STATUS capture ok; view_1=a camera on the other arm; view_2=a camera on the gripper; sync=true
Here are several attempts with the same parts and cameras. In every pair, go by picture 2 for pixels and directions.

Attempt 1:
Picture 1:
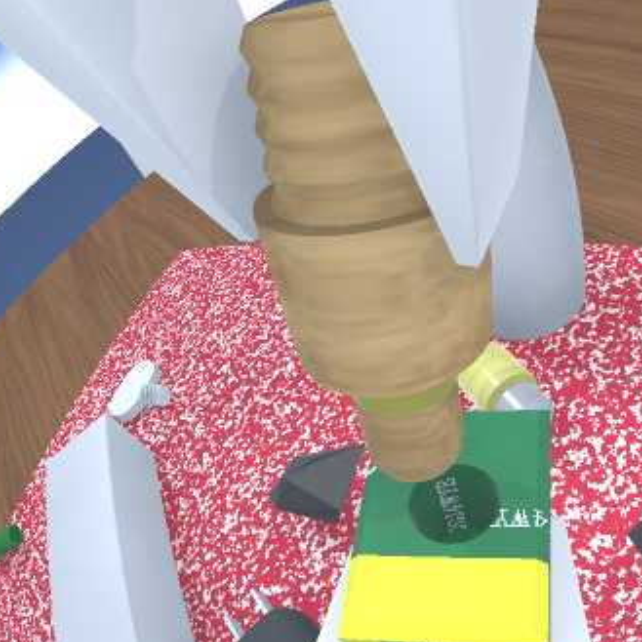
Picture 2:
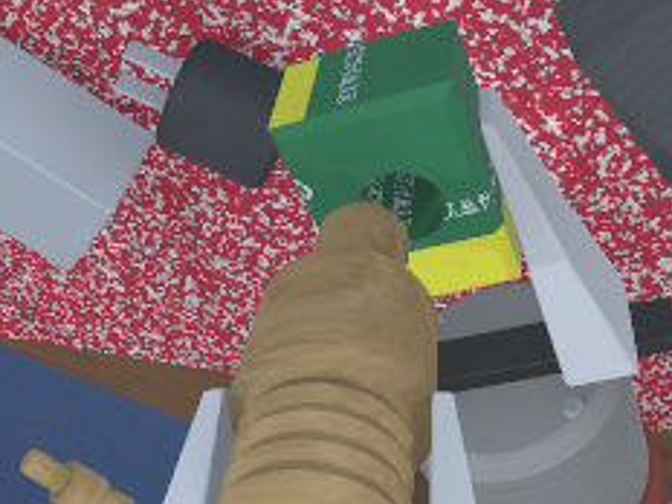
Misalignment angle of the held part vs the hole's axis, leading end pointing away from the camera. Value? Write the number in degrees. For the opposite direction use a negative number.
7
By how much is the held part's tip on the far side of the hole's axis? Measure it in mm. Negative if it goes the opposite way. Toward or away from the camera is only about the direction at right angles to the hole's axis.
-1.3
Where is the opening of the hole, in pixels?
(401, 208)
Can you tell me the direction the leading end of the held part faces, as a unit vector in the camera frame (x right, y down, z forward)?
[0.04, -0.62, 0.78]

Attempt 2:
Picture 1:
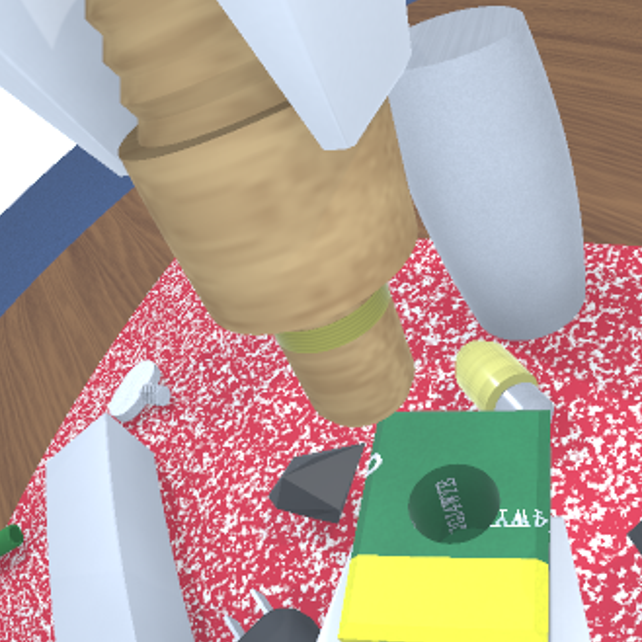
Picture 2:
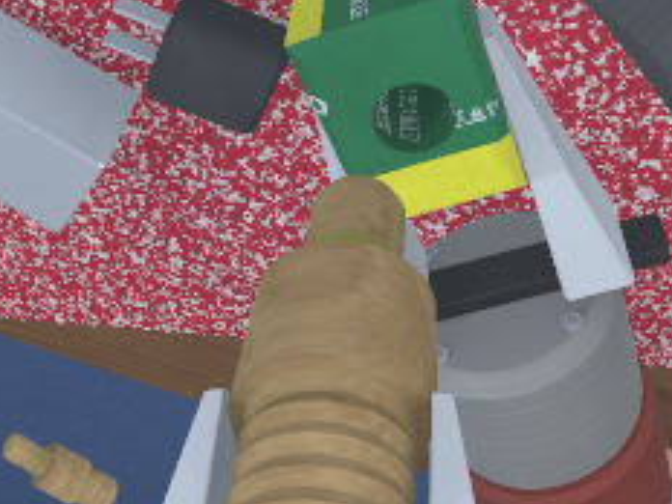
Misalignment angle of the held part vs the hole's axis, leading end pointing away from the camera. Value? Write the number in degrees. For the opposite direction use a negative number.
0
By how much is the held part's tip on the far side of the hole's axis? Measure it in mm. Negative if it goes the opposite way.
0.2
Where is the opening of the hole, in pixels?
(413, 118)
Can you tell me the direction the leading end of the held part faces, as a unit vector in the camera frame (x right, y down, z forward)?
[0.02, -0.72, 0.69]
